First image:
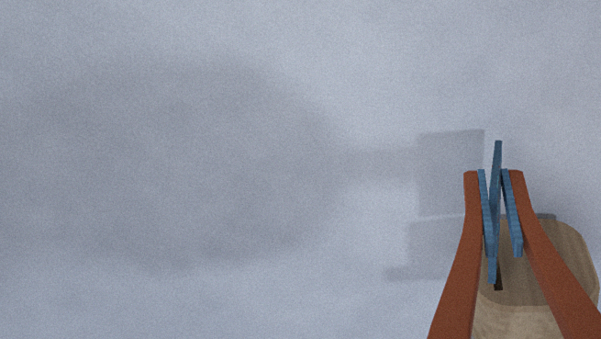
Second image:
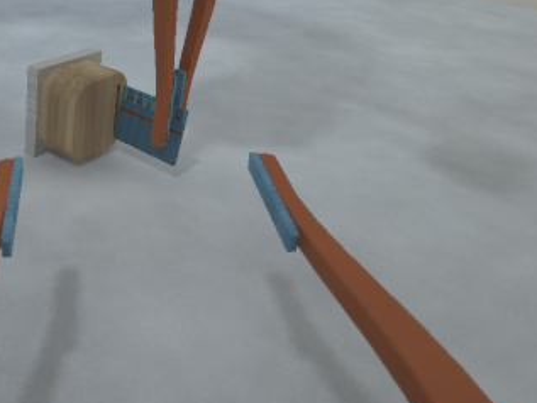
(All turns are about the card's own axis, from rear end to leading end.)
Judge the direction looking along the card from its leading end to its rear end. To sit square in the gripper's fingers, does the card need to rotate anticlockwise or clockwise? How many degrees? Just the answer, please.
Clockwise, 9 degrees
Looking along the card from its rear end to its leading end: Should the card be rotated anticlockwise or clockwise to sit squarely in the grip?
Anticlockwise
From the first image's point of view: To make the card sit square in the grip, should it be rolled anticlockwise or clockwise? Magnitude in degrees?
Anticlockwise, 9 degrees
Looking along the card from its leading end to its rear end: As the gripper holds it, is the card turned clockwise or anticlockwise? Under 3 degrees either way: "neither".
Anticlockwise
